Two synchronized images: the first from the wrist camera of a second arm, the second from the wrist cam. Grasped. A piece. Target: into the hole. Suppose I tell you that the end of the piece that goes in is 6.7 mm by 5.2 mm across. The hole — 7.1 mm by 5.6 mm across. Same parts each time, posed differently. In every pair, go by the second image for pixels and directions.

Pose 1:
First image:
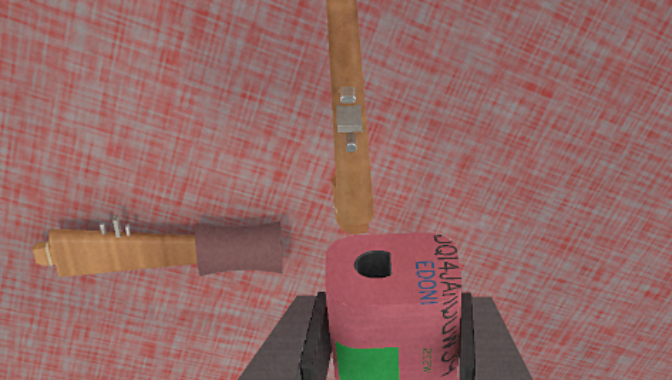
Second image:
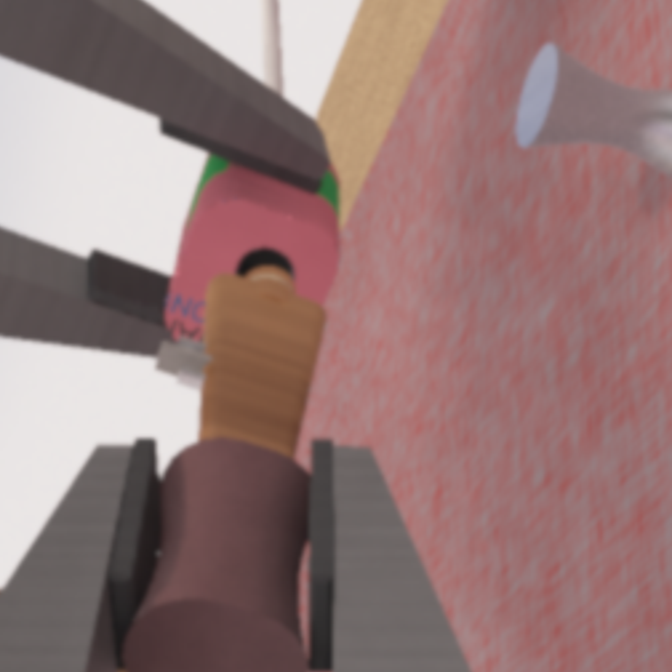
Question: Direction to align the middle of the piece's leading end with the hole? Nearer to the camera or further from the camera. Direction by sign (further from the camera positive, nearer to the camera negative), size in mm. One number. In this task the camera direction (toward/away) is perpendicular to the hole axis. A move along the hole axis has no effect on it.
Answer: 3

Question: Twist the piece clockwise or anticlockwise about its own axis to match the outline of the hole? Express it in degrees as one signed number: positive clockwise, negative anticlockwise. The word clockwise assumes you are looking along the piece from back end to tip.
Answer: 1

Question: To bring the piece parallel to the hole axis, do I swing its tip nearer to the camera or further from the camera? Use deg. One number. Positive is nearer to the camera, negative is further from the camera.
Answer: 0

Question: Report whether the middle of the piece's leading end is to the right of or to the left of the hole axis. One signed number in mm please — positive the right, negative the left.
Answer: 1

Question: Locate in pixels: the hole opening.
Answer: (265, 274)

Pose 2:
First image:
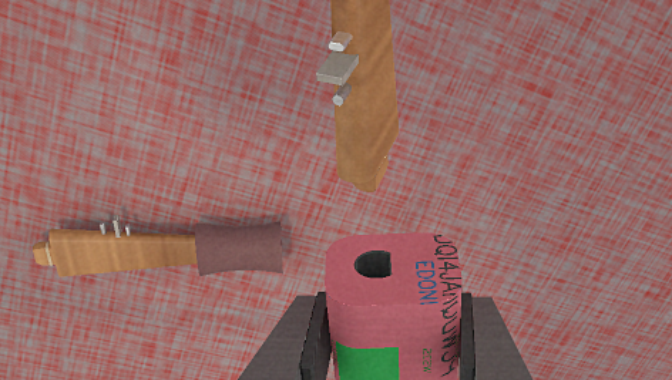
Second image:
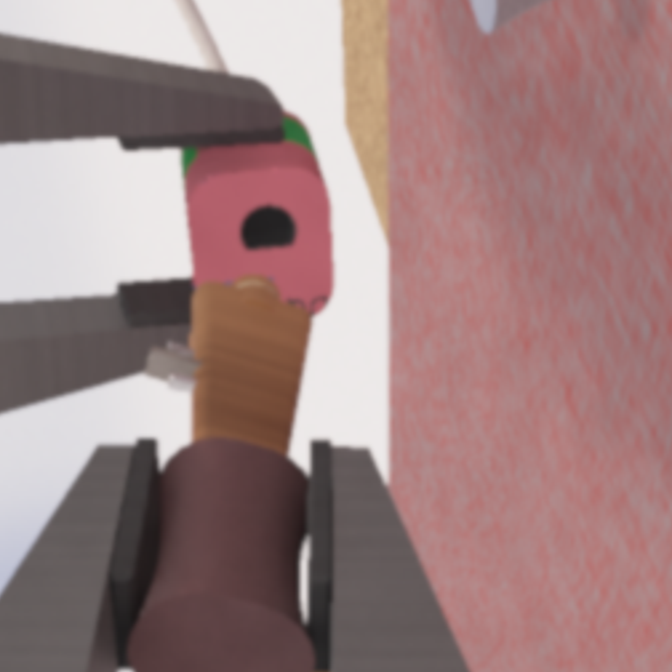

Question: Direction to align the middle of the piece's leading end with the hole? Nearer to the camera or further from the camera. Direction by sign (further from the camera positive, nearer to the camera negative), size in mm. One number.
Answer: 1

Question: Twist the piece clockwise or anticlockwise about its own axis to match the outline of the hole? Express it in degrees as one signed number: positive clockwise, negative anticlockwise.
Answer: -22

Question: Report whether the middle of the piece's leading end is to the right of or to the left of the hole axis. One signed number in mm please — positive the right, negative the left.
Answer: -3

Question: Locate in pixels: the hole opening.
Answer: (268, 232)

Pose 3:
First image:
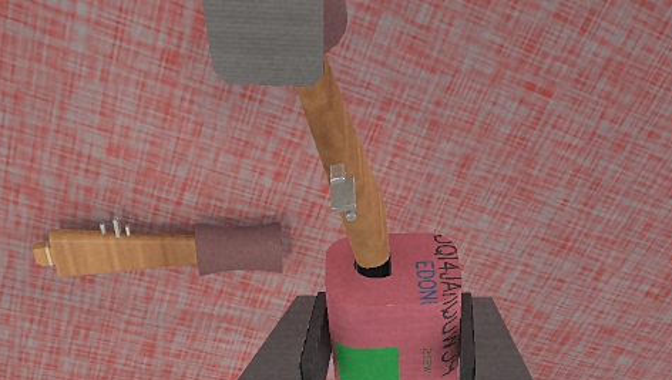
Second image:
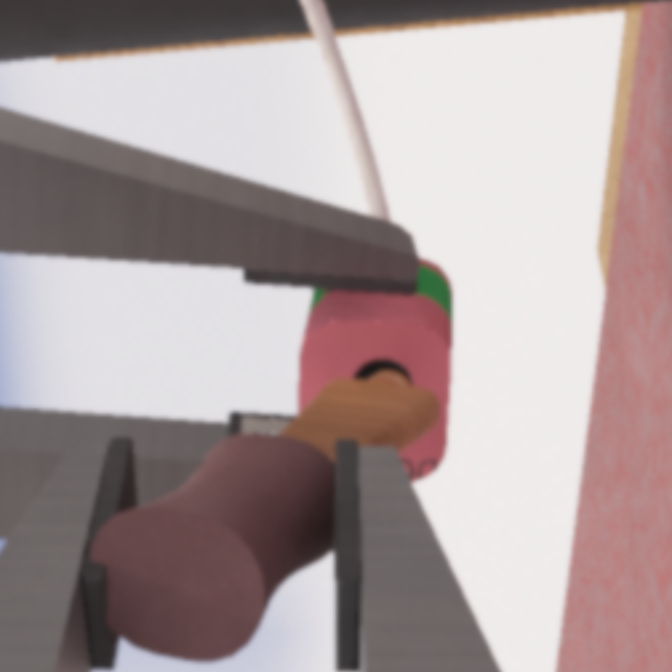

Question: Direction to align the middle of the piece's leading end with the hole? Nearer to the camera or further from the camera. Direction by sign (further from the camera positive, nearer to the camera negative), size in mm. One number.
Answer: 0

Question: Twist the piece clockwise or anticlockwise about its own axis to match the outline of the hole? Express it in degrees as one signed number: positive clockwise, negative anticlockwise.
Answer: 0

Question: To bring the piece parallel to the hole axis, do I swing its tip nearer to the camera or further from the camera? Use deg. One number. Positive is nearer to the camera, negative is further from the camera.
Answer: 11

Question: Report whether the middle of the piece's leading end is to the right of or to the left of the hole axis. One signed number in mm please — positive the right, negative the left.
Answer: 1

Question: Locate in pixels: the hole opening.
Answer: (382, 386)
